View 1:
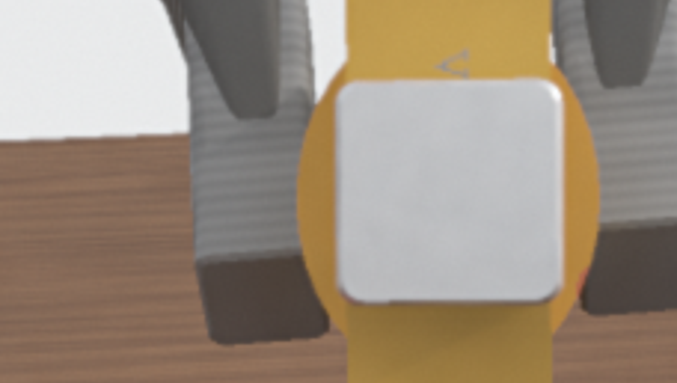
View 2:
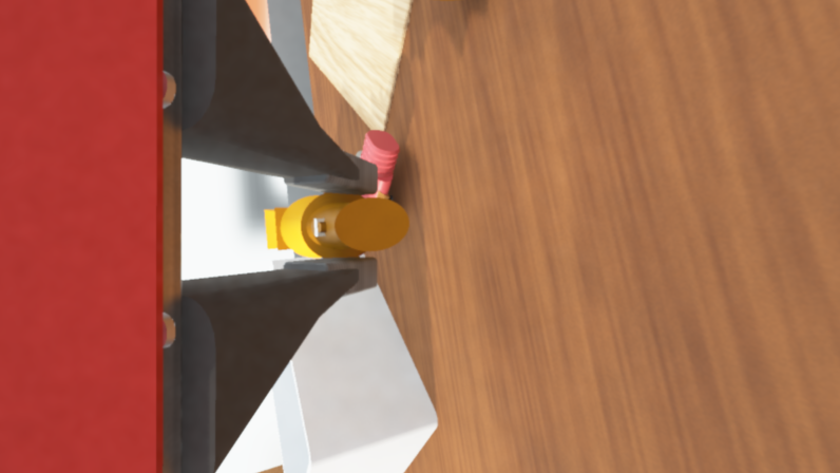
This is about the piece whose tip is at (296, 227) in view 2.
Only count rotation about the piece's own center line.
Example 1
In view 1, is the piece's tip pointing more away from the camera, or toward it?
Toward
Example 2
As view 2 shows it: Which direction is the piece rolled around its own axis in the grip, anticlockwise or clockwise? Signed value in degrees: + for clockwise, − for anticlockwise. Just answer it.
-4
